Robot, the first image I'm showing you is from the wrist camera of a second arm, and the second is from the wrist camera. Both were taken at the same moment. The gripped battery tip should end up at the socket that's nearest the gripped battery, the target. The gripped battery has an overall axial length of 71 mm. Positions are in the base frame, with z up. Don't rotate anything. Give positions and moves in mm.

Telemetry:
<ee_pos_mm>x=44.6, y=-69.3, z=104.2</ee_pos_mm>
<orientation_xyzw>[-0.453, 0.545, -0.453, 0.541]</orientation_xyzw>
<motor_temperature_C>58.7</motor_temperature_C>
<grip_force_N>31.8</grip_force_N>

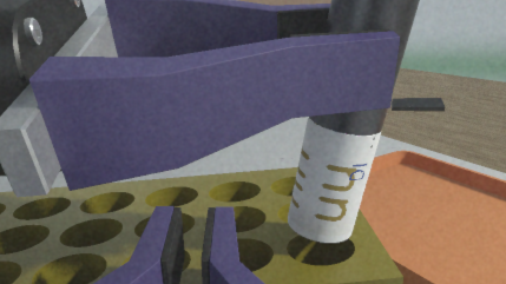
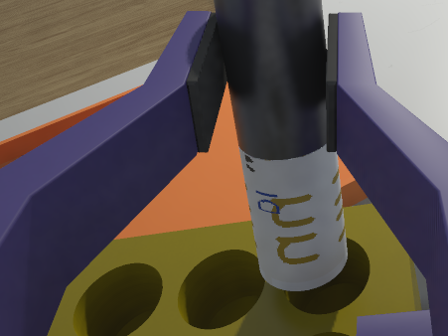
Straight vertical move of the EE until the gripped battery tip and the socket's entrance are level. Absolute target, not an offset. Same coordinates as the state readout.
x=44.6, y=-69.3, z=98.5
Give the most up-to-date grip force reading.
31.8 N
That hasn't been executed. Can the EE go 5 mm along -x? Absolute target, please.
x=39.6, y=-69.3, z=104.2
